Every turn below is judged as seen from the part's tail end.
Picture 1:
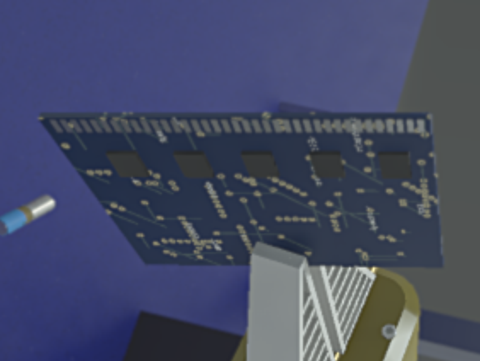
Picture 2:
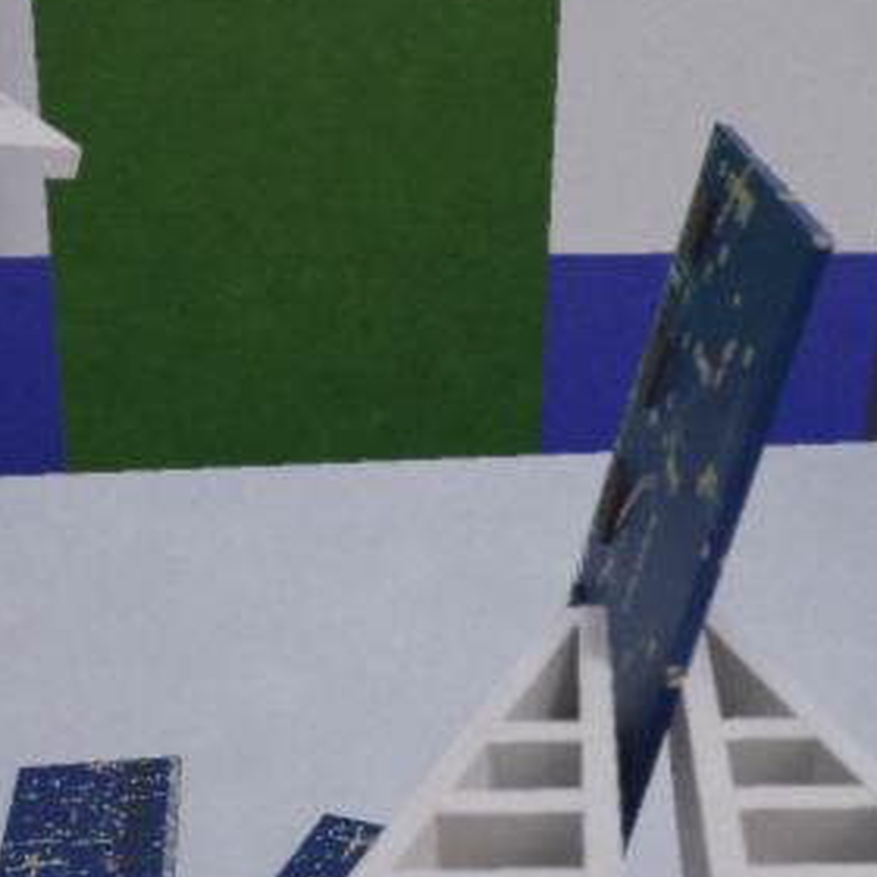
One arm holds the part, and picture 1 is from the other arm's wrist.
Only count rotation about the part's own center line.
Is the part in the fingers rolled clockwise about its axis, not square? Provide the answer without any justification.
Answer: yes
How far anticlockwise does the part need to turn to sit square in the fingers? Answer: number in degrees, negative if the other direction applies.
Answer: 16
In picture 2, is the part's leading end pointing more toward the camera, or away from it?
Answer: away
